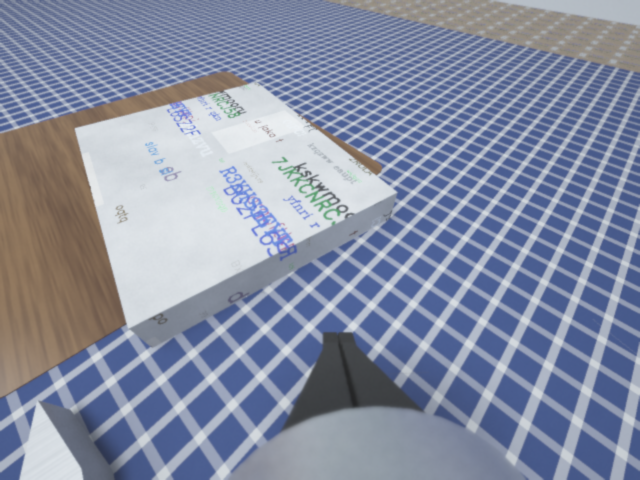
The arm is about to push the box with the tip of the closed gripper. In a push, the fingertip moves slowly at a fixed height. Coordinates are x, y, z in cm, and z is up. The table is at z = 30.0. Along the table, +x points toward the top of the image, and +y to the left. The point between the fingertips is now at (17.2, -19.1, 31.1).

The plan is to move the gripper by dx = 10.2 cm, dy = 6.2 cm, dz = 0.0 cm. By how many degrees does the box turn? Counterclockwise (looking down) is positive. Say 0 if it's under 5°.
0
